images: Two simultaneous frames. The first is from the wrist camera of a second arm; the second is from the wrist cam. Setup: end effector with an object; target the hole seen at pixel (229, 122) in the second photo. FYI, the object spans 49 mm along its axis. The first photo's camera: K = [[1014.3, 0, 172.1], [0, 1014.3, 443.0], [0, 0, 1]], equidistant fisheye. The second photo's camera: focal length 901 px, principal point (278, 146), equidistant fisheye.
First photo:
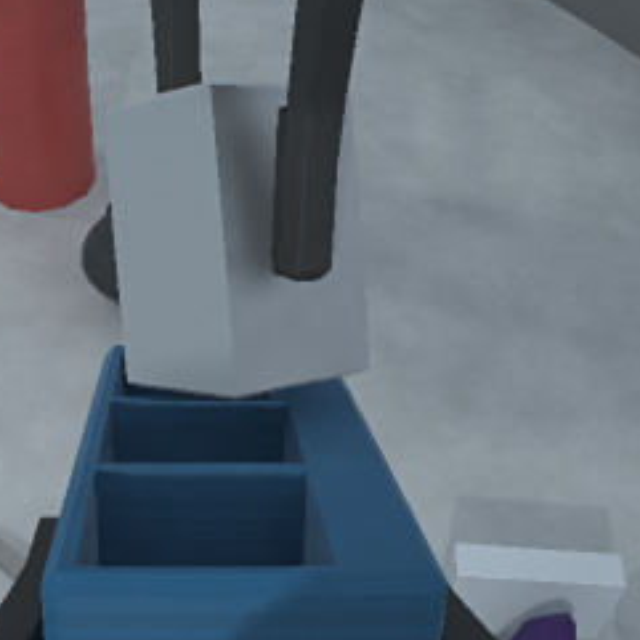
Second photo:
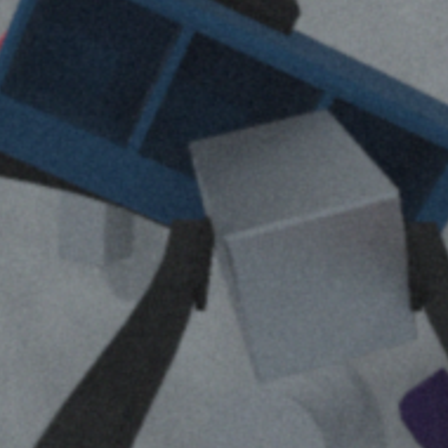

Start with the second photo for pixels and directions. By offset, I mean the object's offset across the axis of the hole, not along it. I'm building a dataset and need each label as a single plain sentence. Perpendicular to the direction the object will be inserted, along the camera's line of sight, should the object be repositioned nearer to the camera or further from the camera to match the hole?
It should be repositioned nearer to the camera.

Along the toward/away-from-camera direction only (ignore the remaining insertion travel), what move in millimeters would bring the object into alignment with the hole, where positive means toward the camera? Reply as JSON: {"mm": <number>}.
{"mm": 14.2}

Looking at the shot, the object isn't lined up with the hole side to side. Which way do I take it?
Left

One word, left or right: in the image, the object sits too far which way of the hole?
right

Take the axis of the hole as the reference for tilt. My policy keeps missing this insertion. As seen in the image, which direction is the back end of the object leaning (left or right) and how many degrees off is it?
Right, 8.8 degrees

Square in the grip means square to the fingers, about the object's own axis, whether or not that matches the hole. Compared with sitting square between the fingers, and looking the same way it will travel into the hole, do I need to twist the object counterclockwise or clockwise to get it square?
clockwise

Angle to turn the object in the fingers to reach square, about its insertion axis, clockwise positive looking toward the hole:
+11.5°

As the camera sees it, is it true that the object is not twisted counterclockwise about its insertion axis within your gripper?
No
